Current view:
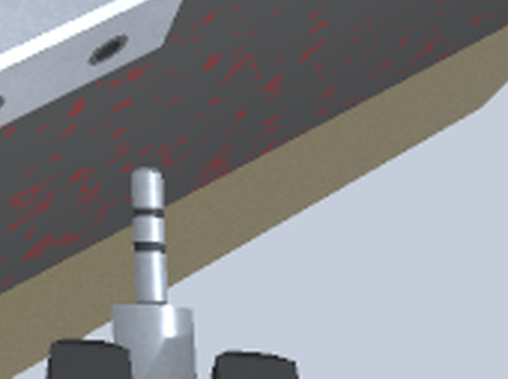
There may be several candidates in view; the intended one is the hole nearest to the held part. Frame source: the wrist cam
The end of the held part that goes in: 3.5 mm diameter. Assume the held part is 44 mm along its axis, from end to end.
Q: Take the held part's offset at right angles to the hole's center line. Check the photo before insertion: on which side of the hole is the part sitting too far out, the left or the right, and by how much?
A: The left, 4.0 mm
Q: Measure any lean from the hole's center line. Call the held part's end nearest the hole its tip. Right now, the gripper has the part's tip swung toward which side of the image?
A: Right
